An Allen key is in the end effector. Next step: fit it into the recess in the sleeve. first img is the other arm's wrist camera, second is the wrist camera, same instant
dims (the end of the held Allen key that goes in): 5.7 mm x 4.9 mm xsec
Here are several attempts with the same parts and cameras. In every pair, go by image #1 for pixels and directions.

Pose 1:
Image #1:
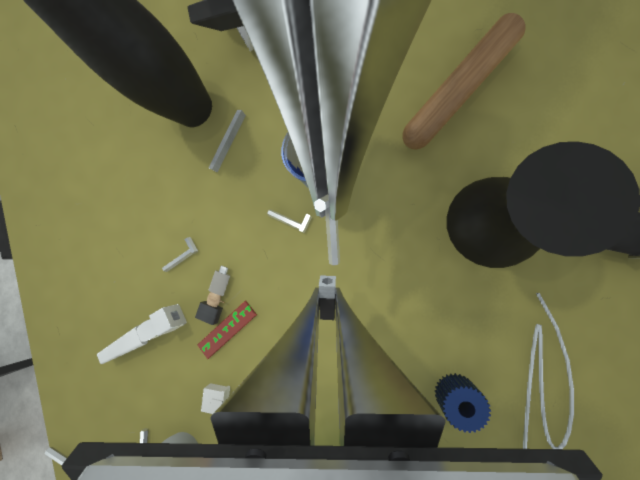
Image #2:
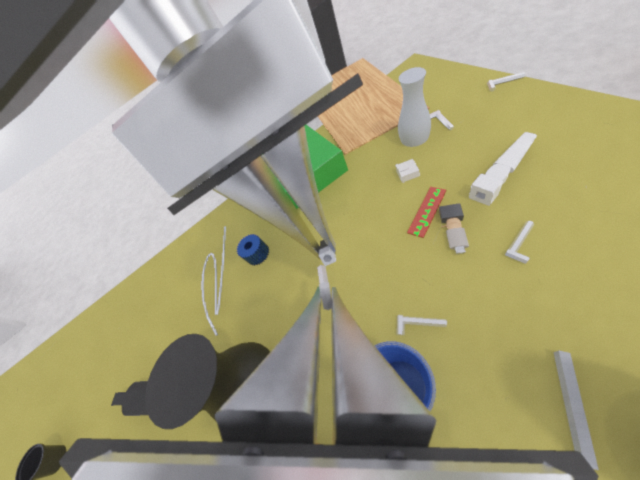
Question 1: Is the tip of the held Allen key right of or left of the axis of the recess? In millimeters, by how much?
Right, 3.7 mm
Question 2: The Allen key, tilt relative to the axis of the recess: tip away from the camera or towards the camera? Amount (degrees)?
Towards, 6°
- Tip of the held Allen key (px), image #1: [334, 263]
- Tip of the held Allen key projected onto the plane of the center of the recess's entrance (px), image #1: [334, 282]
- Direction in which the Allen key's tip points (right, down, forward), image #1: [0.08, 0.92, 0.38]

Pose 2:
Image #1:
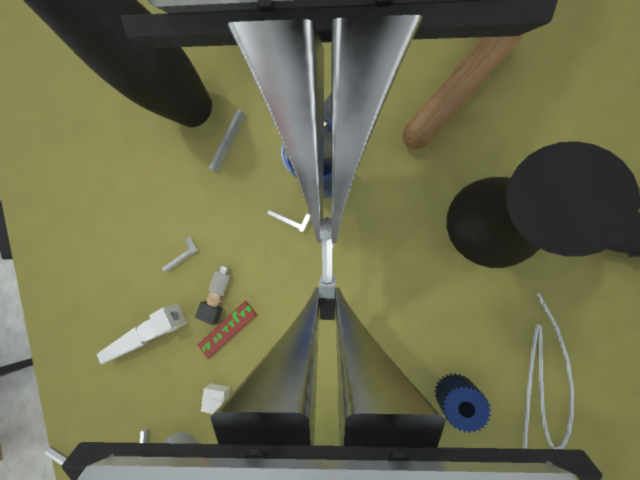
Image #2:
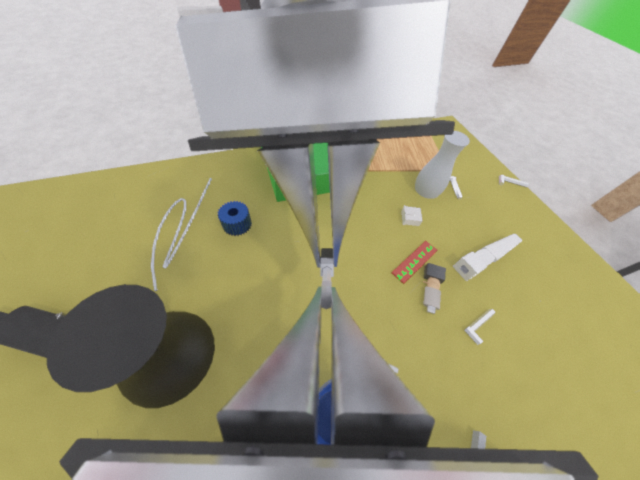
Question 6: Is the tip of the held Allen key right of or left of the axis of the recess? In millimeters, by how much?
0.0 mm
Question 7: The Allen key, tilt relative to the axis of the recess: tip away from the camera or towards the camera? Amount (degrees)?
0°
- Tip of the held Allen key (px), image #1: [327, 280]
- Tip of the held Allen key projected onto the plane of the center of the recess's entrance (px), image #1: [327, 281]
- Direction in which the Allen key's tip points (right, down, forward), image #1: [0.01, 0.87, 0.49]

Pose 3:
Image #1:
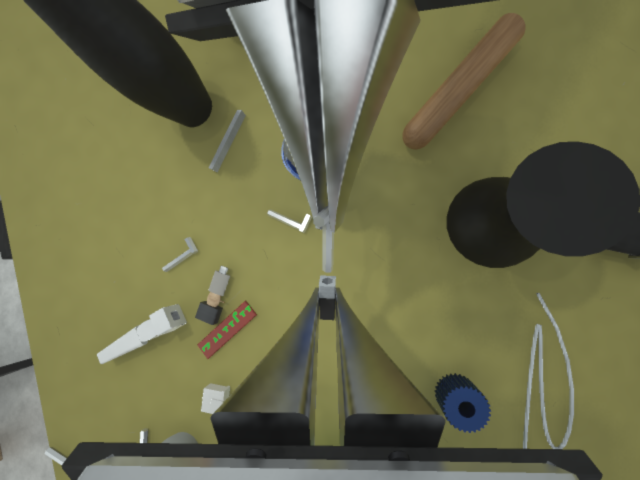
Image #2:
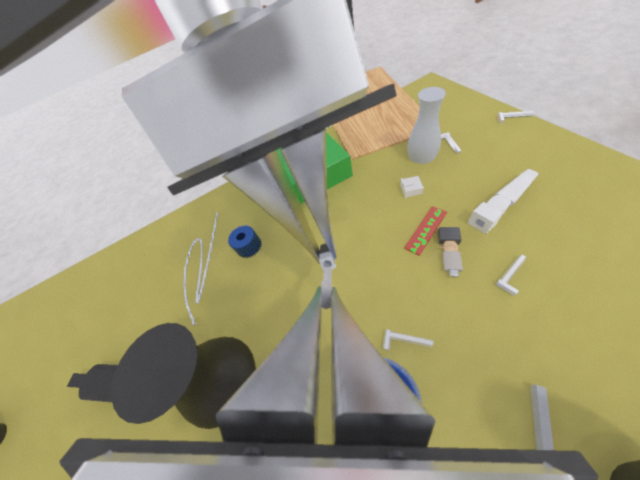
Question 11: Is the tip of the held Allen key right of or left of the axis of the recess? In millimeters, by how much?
Right, 0.2 mm
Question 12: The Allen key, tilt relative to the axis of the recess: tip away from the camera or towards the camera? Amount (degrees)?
Away, 1°
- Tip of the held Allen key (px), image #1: [327, 270]
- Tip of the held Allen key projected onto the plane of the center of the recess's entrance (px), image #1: [327, 279]
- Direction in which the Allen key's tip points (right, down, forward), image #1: [-0.01, 0.87, 0.50]

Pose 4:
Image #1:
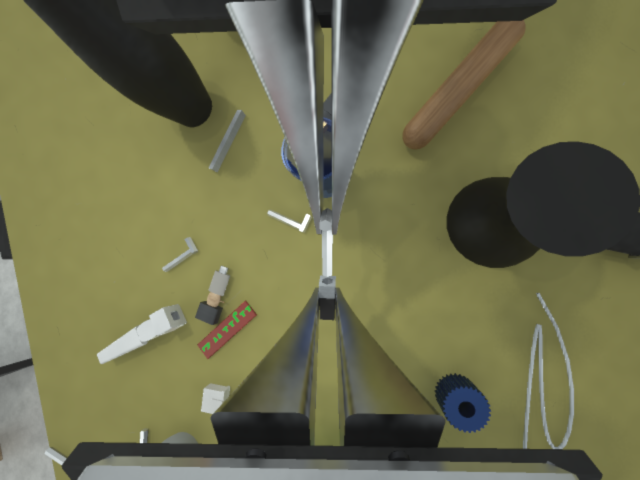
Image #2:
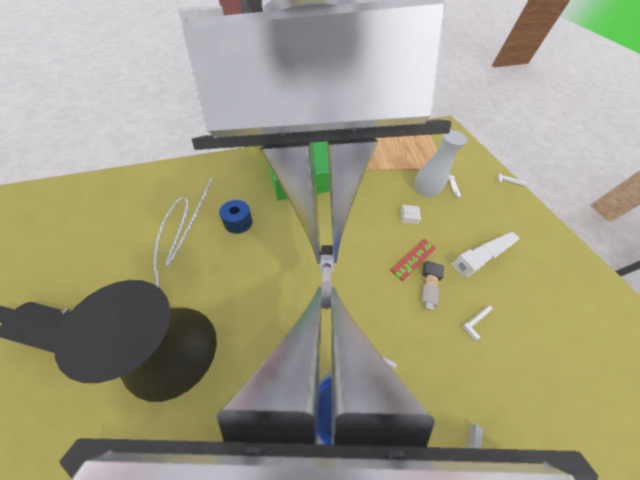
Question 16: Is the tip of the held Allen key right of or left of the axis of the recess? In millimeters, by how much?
0.0 mm
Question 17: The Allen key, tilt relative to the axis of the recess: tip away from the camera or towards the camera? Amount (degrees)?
0°
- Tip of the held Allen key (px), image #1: [327, 274]
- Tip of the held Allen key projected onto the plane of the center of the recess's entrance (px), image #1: [327, 280]
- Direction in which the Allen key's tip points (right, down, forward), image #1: [0.01, 0.88, 0.48]
